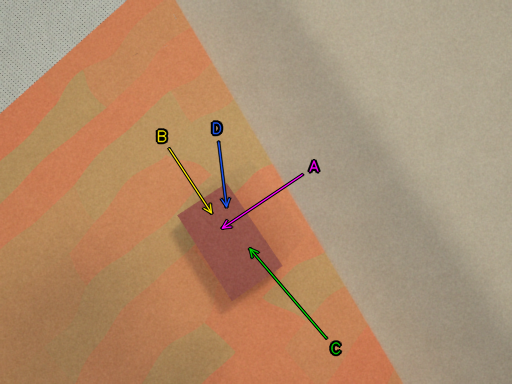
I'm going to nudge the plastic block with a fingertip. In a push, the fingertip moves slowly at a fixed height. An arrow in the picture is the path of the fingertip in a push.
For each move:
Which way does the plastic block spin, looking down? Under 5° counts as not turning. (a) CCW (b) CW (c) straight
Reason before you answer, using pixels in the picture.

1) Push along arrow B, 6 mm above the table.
Center of mass: (230, 241)
Path: (169, 148) to (211, 212)
The line of the push goes through the center of mass.
That leaves almost no lever to turn it.
Answer: c
